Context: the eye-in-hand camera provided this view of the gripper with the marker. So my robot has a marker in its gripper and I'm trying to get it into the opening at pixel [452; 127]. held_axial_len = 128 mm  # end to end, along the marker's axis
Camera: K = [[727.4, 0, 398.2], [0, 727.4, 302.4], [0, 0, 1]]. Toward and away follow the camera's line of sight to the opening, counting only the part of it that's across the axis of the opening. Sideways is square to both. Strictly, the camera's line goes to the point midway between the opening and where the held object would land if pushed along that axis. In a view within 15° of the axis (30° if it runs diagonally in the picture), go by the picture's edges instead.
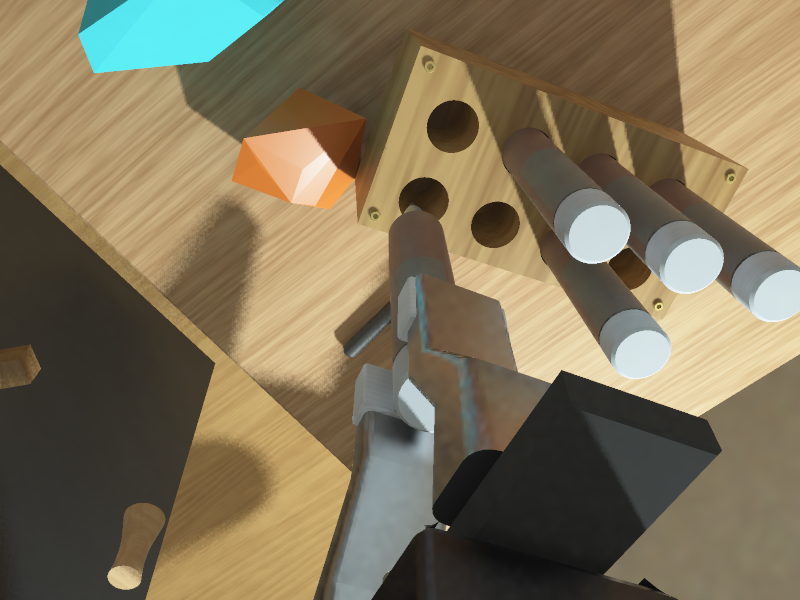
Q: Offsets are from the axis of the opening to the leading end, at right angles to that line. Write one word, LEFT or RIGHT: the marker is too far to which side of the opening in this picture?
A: LEFT
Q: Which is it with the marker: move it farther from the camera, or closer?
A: Move it closer to the camera, 17.6 mm.
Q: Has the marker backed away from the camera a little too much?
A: Yes
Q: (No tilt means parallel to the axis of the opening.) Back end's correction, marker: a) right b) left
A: a
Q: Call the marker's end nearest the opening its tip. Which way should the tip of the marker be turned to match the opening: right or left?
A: Left
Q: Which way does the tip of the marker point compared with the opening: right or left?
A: Right
